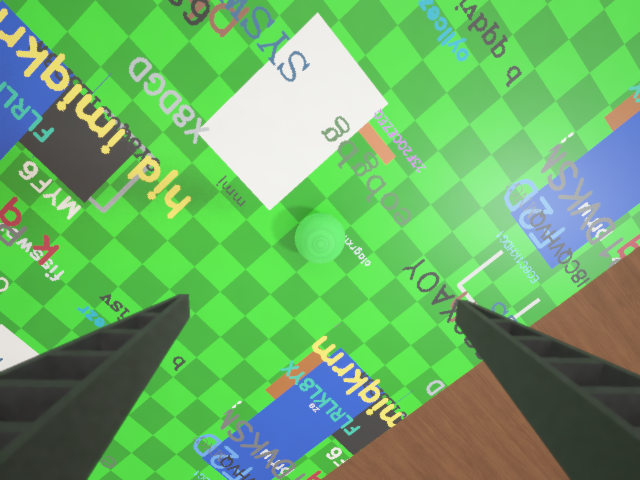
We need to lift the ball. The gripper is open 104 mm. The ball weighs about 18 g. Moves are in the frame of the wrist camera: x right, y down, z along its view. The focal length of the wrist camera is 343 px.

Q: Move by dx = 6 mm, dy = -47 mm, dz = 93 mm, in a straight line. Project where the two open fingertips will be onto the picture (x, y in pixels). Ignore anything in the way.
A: (252, 206) and (410, 211)

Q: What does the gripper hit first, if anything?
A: Nothing

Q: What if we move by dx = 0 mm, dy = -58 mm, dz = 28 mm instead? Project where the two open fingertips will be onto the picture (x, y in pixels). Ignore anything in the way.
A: (212, 170) and (432, 177)

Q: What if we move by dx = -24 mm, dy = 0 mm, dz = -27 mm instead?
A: (76, 322) and (413, 328)
